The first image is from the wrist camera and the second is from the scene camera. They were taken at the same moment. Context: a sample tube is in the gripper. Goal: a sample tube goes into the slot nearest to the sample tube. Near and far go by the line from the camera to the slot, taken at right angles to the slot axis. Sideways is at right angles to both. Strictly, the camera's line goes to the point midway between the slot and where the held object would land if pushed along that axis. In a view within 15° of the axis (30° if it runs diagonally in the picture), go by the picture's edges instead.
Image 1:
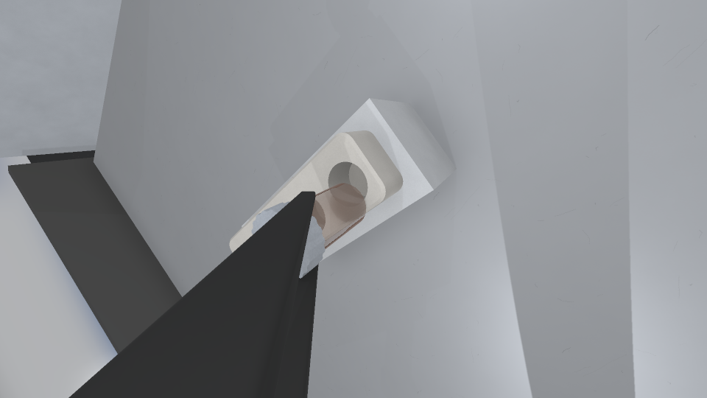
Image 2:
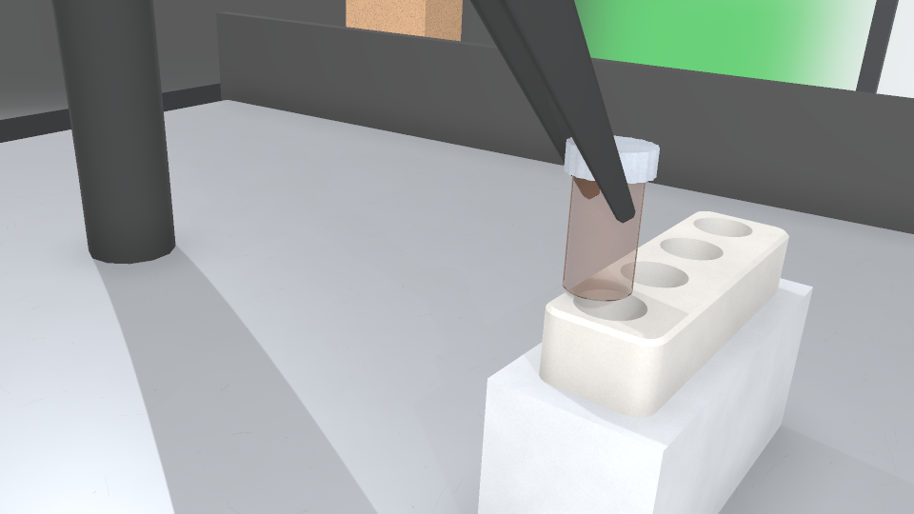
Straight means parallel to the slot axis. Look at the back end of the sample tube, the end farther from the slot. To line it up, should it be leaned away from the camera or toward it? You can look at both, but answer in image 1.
Toward it

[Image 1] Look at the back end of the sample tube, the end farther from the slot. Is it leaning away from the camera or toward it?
Away

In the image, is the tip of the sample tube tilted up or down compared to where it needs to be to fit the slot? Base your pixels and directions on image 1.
up

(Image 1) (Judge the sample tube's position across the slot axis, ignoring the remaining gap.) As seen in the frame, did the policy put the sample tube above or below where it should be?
Below

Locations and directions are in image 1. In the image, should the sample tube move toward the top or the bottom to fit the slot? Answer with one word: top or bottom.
top

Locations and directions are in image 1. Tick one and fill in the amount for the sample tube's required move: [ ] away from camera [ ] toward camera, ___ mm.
Toward camera, 5 mm
